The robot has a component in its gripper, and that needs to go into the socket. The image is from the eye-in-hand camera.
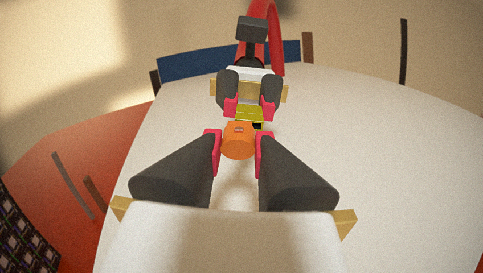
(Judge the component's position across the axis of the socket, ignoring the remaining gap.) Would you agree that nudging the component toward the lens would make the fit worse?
Yes
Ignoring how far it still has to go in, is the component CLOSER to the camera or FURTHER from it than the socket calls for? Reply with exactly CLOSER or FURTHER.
CLOSER
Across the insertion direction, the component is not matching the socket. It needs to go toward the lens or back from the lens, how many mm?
Back from the lens, 2.2 mm.
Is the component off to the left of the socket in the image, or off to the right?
It's off to the left.
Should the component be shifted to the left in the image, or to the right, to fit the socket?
It should be shifted to the right.
